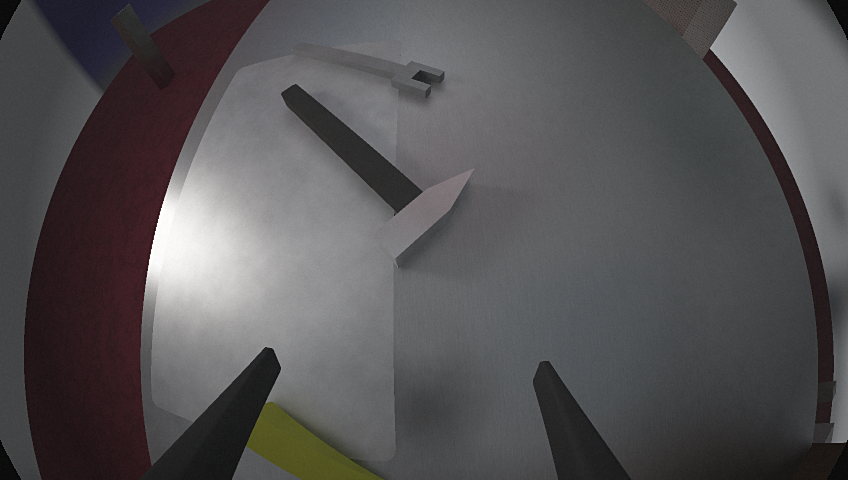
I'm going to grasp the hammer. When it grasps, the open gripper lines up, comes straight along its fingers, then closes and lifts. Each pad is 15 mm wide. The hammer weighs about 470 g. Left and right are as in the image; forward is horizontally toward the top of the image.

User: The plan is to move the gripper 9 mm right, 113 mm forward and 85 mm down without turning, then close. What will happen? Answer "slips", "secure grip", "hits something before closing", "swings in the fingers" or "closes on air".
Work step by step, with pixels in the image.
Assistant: Open fingertips: [357, 207] and [494, 210]
Their height above the table: 25 mm
Way in: clear.
The fingers overlap it by 9 mm from their tips.
They meet a corner or a slope.
That's too steep for friction to hold.
Answer: slips

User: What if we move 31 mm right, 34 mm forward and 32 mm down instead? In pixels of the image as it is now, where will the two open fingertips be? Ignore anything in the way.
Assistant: [363, 297] and [563, 299]

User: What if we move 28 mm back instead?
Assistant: [277, 421] and [535, 436]

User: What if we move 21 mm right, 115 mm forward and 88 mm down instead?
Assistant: [373, 207] and [508, 211]
